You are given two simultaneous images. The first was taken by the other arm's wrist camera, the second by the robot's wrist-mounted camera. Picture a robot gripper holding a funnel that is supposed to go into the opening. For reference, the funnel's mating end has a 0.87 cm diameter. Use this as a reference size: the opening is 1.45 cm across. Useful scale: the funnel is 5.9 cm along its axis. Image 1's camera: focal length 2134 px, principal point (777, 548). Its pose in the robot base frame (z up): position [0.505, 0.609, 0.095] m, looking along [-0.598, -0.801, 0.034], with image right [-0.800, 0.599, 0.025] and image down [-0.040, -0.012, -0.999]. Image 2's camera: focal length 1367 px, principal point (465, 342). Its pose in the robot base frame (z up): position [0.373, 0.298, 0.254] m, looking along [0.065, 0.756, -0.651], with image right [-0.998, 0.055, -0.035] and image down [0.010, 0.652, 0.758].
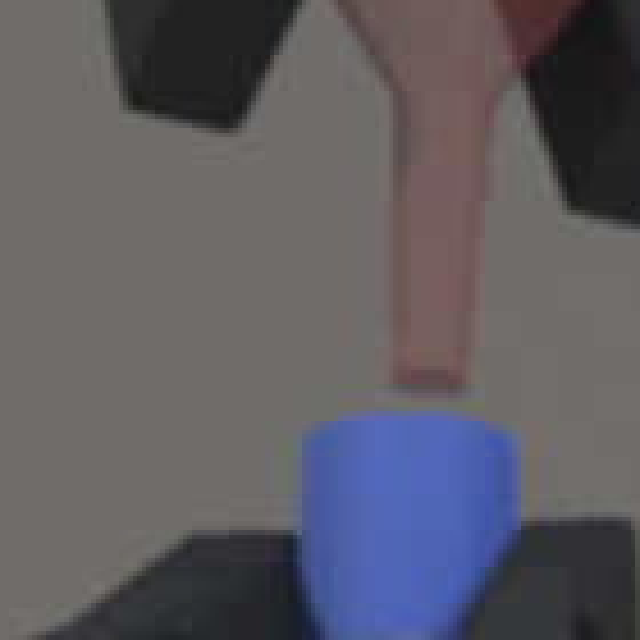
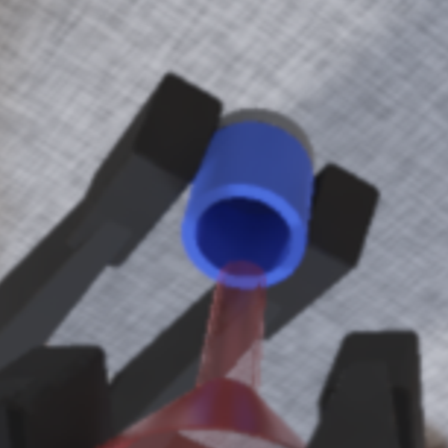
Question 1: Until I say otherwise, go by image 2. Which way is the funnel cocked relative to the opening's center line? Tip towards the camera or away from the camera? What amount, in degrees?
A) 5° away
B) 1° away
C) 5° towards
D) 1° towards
C
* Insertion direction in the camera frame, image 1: [0.04, 0.97, -0.24]
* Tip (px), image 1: (429, 386)
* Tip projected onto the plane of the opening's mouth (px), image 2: (244, 264)
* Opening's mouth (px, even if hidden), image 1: (409, 444)
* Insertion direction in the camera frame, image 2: [-0.03, -0.61, 0.79]
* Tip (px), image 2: (242, 278)
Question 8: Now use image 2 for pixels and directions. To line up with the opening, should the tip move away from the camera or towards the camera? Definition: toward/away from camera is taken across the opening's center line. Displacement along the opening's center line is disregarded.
Towards
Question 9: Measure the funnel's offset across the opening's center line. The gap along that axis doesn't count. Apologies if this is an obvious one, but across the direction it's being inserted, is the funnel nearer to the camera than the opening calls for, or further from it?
further
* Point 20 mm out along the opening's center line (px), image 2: (229, 317)
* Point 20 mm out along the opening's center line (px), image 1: (410, 230)
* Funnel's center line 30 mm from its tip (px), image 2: (223, 423)
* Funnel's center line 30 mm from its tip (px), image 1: (446, 56)
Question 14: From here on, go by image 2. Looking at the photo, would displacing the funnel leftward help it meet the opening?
Yes
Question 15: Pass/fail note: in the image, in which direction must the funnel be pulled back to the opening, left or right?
Left
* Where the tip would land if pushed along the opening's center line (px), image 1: (429, 430)
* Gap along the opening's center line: 3.9 mm
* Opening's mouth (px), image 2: (243, 237)
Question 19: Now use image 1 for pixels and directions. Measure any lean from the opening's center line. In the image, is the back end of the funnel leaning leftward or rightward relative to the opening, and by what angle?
Rightward, 3°
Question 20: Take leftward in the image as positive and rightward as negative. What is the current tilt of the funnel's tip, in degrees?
3°
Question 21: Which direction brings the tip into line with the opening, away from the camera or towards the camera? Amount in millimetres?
Away, 4.5 mm
